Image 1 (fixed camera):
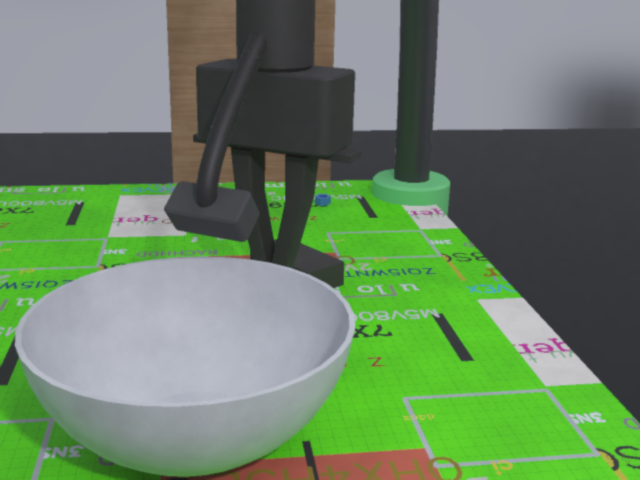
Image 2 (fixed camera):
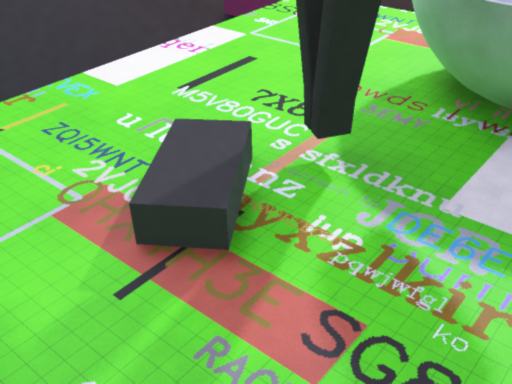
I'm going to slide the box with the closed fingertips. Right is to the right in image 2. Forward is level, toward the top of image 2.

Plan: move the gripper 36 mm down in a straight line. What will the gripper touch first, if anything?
The table
